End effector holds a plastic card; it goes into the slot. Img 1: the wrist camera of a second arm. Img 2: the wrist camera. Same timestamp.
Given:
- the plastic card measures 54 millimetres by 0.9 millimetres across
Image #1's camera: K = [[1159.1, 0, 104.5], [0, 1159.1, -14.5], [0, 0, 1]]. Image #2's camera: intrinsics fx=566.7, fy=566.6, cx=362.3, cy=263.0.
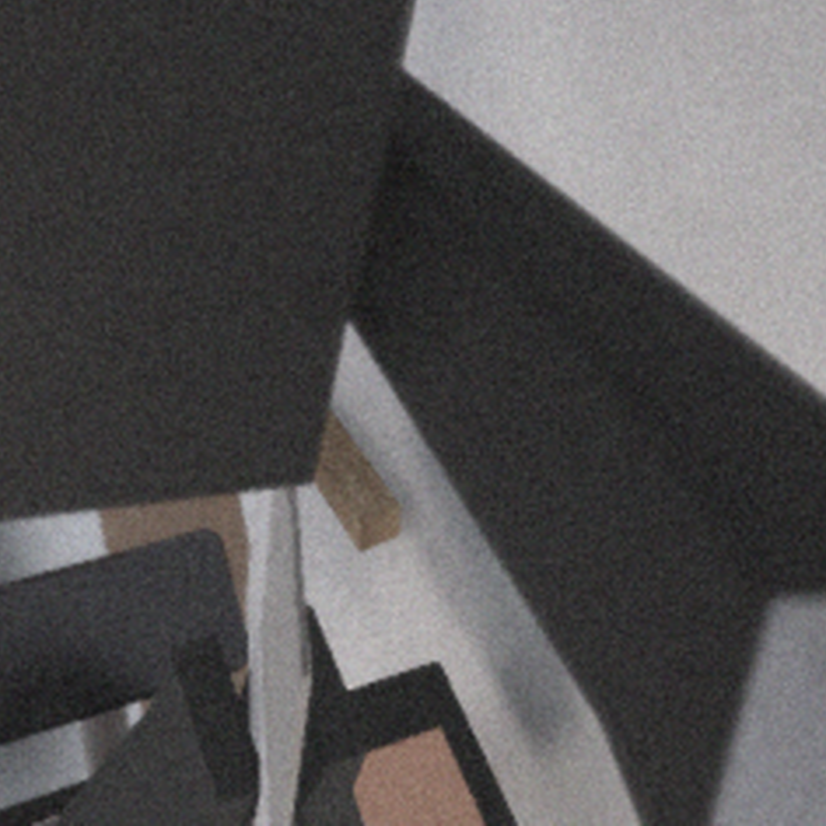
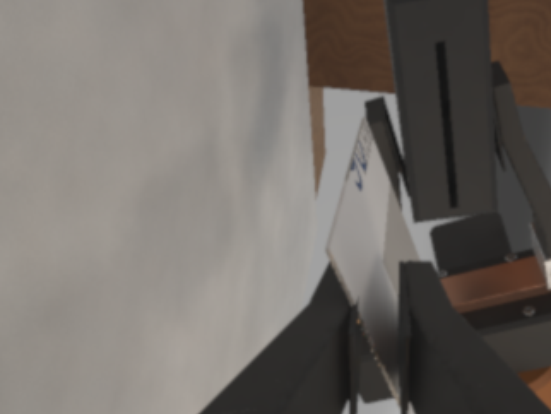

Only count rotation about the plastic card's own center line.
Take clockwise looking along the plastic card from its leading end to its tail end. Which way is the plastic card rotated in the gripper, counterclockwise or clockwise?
clockwise

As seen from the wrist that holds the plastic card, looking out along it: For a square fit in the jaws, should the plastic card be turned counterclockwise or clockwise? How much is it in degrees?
clockwise, 21°
